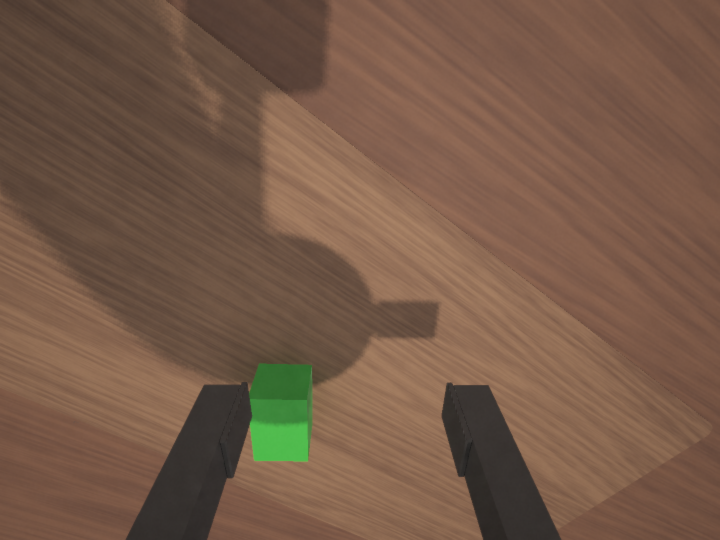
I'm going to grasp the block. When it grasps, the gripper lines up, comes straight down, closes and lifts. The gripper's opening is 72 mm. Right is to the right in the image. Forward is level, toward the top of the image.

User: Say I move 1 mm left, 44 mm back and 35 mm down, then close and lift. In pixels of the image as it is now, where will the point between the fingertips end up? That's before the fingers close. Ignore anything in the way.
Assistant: [346, 412]

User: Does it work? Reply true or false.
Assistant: false

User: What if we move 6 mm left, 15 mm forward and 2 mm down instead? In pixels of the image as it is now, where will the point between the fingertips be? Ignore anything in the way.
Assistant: [331, 362]

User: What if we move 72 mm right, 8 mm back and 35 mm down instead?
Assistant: [500, 354]

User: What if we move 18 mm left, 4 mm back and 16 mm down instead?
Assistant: [304, 378]

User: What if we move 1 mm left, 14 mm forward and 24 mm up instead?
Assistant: [341, 423]

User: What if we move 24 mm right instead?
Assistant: [411, 397]

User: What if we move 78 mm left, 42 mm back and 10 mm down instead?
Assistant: [172, 455]

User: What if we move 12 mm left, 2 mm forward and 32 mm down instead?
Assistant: [321, 341]
